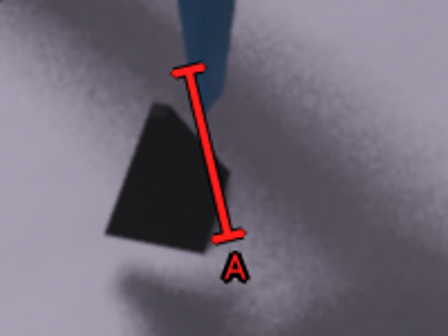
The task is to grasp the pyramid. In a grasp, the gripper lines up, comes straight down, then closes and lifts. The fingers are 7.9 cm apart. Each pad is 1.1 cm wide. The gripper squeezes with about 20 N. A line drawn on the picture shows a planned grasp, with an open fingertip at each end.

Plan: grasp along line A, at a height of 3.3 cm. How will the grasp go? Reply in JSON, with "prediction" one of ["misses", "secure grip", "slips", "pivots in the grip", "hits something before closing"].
{"prediction": "slips"}
